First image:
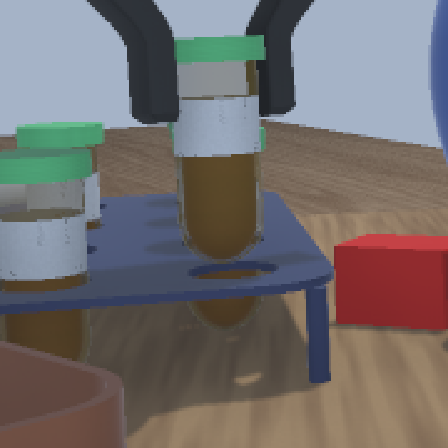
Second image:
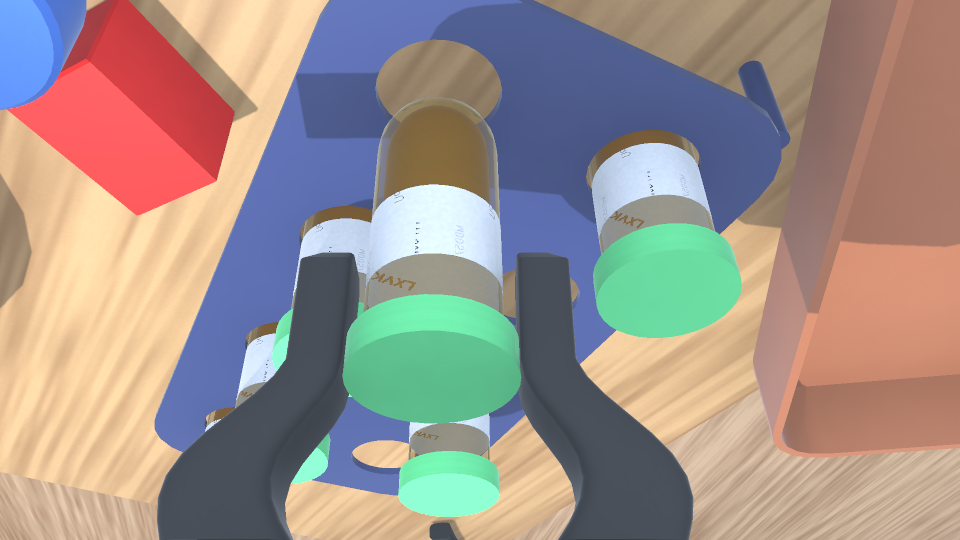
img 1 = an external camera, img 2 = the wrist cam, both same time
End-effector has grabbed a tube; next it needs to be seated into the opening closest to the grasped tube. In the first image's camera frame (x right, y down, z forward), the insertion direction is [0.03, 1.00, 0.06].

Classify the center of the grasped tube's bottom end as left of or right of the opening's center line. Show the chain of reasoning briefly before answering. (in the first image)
Leading end at [223, 262], opening at [232, 270]
Gap along the axis ≈ 1.3 mm
Pushed straight in, it lands at [223, 267]
Its miss has a component of 8.9 px left
Scale that way ≈ 4.31 px/mm
Offset = 8.9 / 4.31 = 2.1 mm
Answer: Left
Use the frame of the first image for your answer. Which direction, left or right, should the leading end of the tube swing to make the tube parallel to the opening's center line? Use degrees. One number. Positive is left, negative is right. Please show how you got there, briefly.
Leading end at [223, 262]
50 mm back along its center line: [213, 50]
If it were straight, that would be at [215, 50]
The difference has a component of 2.1 px left
At about 4.32 px/mm, that's 2.1 / 4.32 = 0.5 mm
Its tail end leans asin(0.5 / 50) = 1° that way, so its leading end points right
Answer: 1
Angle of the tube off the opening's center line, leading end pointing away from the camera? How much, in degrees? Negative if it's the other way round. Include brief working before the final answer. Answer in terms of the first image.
If it were straight, the tube would be seen about 80° from end-on
It's seen about 81° from end-on
Its tail end leans 81 - 80 = 1° away from the camera, so its leading end points towards the camera
Answer: -1
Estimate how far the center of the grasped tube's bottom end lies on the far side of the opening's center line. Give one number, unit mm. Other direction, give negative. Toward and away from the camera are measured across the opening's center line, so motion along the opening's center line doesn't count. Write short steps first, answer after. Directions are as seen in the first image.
The first image: leading end at [223, 262], opening at [232, 270]
The second image: leading end at [438, 118], opening at [438, 93]
Let g be the gap along the axis, d the offset away from the first image's camera, and s the offset to the right in the first image
s ≈ -2.1 mm
In the first image it looks 2.0 mm out along the axis: 0.98 g + 0.18 d = 2.0
In the second image it looks 4.3 mm out along the axis: 0.62 g + 0.7 d - 0.35 s = 4.3
Solving: g = 1.3 mm, d = 3.9 mm
Answer: 3.9
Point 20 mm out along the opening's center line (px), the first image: [229, 185]
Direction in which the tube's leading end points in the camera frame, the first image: [0.04, 1.00, 0.05]
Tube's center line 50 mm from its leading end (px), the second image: [432, 360]
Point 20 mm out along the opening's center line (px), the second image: [436, 174]
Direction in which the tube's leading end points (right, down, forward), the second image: [-0.01, -0.78, 0.62]
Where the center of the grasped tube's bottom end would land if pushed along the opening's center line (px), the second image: [438, 113]
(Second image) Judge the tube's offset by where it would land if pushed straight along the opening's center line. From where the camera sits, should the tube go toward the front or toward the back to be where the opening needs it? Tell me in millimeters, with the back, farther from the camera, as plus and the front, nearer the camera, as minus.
-4.4 mm
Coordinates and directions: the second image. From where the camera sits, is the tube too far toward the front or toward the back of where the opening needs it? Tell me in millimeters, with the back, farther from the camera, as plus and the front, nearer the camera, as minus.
+4.4 mm
